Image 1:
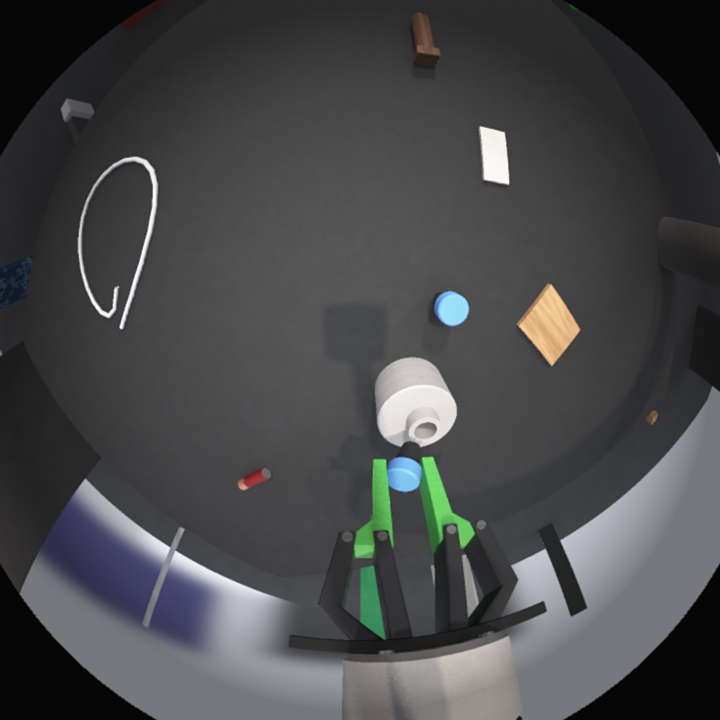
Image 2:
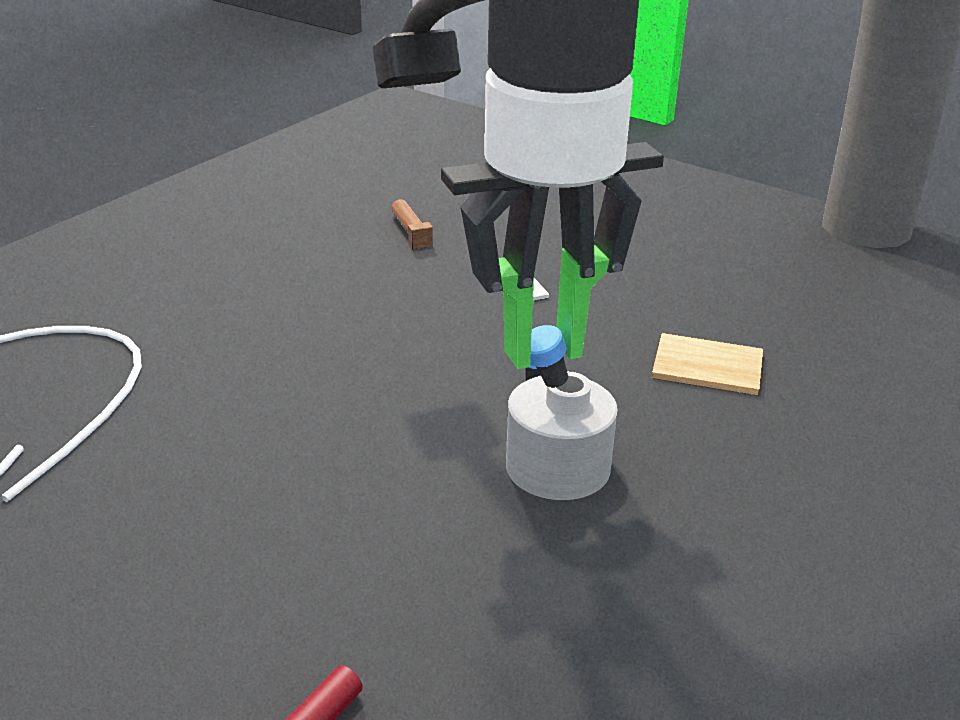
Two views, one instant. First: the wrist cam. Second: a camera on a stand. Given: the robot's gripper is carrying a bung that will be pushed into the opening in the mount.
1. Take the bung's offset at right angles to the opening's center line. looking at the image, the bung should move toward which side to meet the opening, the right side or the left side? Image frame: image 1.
the right side

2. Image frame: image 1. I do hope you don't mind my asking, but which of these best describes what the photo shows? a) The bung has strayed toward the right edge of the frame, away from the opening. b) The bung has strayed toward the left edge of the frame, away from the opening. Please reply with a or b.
b

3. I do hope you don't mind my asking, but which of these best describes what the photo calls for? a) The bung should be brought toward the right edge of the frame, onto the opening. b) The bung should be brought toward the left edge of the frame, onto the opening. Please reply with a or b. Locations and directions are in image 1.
a

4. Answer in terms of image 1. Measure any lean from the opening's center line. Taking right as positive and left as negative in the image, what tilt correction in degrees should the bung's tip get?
-19.5°

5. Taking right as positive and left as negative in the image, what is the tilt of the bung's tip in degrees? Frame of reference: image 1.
19.5°

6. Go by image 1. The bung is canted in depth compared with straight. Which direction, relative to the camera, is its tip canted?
Away from the camera

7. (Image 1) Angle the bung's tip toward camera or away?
toward

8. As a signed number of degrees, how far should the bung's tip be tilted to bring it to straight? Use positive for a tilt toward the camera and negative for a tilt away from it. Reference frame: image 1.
+6.7°

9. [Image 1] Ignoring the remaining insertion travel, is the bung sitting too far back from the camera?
Yes.

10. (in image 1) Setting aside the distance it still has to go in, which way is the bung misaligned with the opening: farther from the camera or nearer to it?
Farther

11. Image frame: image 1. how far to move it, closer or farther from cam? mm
closer, 2.6 mm
